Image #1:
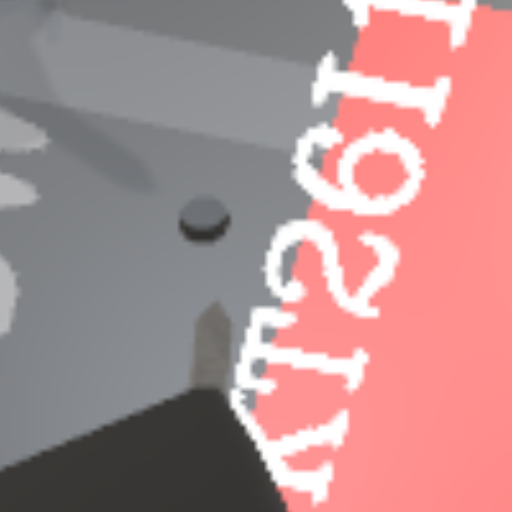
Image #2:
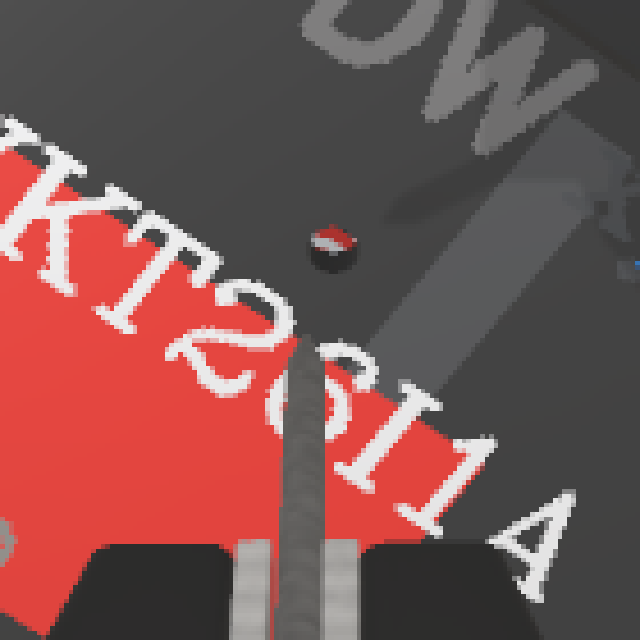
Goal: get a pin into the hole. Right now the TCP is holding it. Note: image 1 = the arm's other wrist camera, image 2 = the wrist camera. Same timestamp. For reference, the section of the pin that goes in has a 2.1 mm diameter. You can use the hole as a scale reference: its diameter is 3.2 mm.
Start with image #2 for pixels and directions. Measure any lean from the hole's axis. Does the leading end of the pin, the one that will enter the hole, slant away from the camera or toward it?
away

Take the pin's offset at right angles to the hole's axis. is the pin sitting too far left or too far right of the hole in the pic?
too far left

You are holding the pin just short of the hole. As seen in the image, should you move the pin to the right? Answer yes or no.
Yes
